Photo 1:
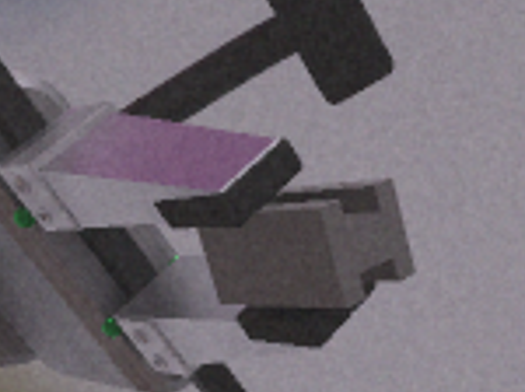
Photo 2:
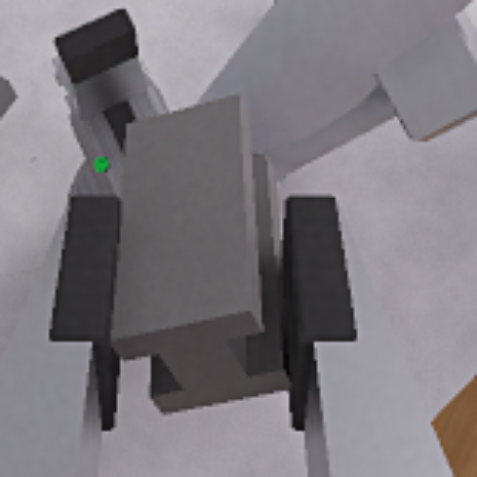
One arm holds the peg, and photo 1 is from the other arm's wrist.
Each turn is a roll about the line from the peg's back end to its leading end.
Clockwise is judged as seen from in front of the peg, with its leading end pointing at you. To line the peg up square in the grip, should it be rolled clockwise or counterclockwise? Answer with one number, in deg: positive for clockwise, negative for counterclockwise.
-20
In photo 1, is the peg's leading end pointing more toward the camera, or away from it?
toward
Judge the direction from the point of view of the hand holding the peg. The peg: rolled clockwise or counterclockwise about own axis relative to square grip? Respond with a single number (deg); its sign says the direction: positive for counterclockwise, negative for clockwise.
+20
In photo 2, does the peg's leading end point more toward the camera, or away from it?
away
